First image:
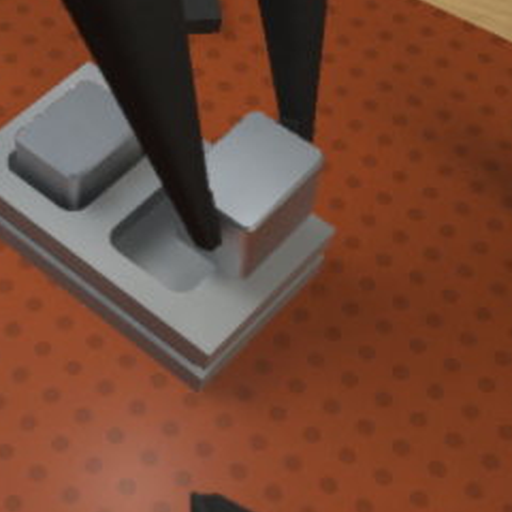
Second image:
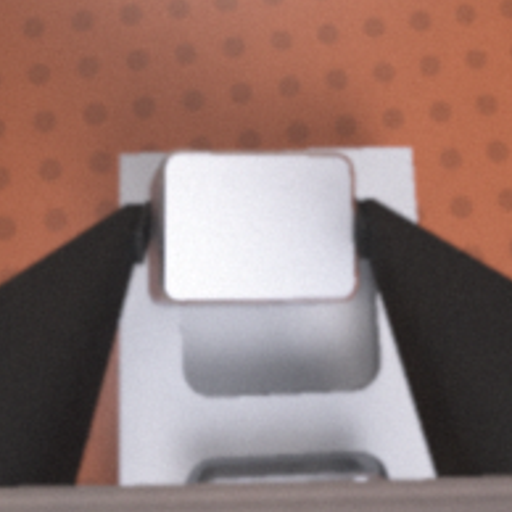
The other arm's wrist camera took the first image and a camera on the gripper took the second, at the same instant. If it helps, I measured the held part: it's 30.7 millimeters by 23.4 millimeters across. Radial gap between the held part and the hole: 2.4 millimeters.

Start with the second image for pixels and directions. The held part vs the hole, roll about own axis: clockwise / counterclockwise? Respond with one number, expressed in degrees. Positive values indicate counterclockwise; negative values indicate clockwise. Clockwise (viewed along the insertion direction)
-1
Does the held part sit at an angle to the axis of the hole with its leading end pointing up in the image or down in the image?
up
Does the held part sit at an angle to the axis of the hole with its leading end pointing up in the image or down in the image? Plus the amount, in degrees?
2 degrees up
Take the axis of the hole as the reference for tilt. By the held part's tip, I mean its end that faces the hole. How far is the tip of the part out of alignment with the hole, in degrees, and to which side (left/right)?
6 degrees, left
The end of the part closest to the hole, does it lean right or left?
It leans left.
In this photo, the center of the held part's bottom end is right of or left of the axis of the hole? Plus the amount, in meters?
0.0084 m left
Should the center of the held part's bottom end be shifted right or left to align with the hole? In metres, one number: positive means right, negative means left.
+0.0084
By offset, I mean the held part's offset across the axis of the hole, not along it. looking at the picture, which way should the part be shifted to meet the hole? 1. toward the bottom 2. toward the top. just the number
1
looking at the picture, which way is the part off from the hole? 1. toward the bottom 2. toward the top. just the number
2
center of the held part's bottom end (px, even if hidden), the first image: (243,222)
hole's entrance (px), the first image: (183,229)
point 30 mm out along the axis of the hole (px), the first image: (200,154)
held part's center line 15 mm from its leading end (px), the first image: (248,188)
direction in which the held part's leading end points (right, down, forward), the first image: [0.08, 0.45, 0.89]
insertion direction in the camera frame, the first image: [-0.02, 0.50, 0.87]
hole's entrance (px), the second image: (280,312)
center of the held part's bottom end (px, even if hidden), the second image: (236,238)
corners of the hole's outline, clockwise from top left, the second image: (179,236), (372,230), (383,390), (182,398)
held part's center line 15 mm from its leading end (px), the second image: (250,230)
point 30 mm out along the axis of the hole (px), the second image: (298,303)
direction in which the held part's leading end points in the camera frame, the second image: [-0.18, 0.23, 0.96]
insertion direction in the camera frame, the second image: [-0.07, 0.27, 0.96]
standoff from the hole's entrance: 0.0069 m
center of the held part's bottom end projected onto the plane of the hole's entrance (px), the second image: (234,243)
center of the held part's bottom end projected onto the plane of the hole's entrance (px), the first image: (238,238)
